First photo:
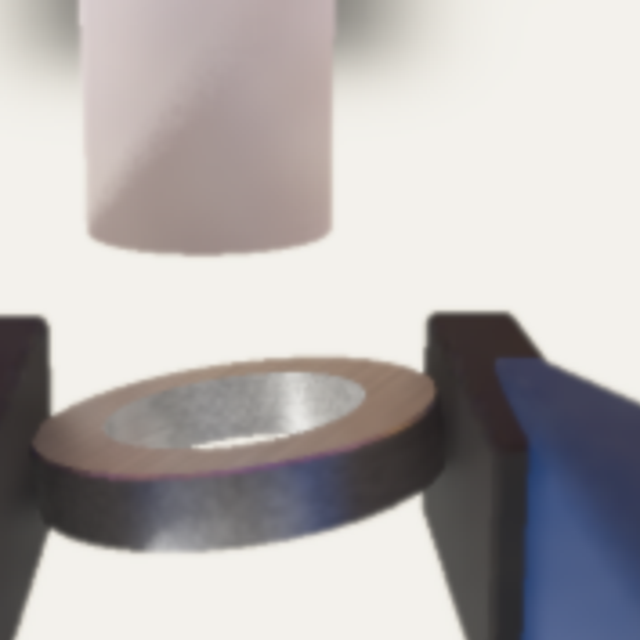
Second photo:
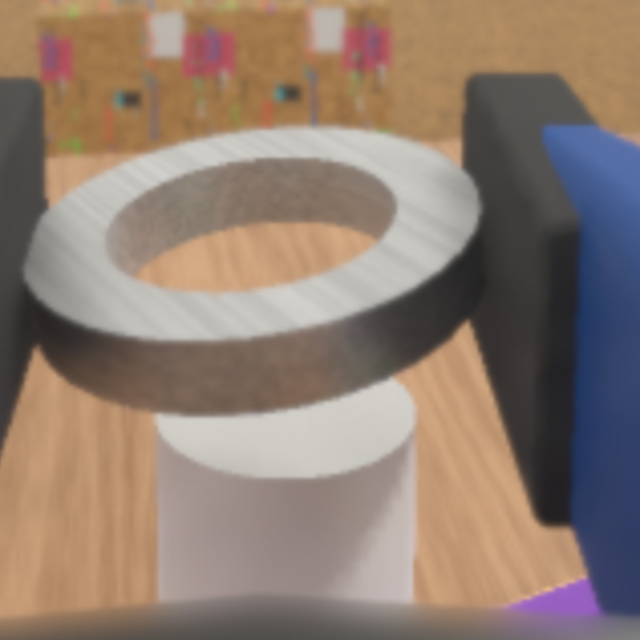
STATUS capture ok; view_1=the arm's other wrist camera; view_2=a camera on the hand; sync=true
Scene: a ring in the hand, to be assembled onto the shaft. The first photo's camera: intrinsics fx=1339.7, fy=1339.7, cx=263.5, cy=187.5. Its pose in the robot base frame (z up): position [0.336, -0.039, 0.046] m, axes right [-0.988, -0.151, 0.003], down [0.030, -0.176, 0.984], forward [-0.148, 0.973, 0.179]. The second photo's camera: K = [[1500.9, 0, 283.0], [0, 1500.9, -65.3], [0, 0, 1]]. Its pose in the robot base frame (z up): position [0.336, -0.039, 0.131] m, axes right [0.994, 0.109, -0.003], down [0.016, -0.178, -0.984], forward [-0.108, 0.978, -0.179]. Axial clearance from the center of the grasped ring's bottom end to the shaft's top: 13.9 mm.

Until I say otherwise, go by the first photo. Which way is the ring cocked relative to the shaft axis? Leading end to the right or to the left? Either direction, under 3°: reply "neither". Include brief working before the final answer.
Leading end at (234, 407)
10 mm back along its center line: (249, 521)
If it were straight, that would be at (235, 518)
The difference has a component of 13.7 px to the right
At about 11.72 px/mm, that's 13.7 / 11.72 = 1.2 mm
Its back end leans asin(1.2 / 10) = 7° that way, so its leading end points to the left
=> left
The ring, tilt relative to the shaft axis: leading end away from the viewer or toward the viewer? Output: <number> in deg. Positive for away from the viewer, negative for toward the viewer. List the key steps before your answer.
Leading end at (234, 407)
10 mm back along its center line: (249, 521)
If it were straight, that would be at (235, 518)
The difference has a component of 4.1 px toward the viewer
At about 4.96 px/mm, that's 4.1 / 4.96 = 0.8 mm
Its back end leans asin(0.8 / 10) = 5° that way, so its leading end points away from the viewer
=> 5
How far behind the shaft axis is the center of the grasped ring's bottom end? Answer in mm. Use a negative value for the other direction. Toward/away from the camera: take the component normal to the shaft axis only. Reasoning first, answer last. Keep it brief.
The first photo: leading end at (234, 407), shaft at (209, 228)
The second photo: leading end at (260, 288), shaft at (285, 409)
Let g be the gap along the axis, d the offset away from the first photo's camera, and s the offset to the right in the first photo
s ≈ 2.0 mm
In the first photo it looks 15.1 mm out along the axis: 0.98 g - 0.21 d = 15.1
In the second photo it looks 8.8 mm out along the axis: 0.88 g + 0.47 d = 8.8
Solving: g = 13.9 mm, d = -7.2 mm
=> -7.2
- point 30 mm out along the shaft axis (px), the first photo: (213, 547)
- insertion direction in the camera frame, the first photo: [0.00, -0.98, -0.18]
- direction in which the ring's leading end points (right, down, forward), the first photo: [-0.12, -0.99, -0.10]
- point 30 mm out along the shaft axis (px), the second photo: (284, 58)
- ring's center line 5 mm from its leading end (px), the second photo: (251, 229)
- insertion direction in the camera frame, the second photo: [0.00, 0.98, 0.18]
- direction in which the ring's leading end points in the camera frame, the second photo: [0.12, 0.96, 0.26]
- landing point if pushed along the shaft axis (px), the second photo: (261, 456)
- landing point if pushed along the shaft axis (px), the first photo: (233, 246)
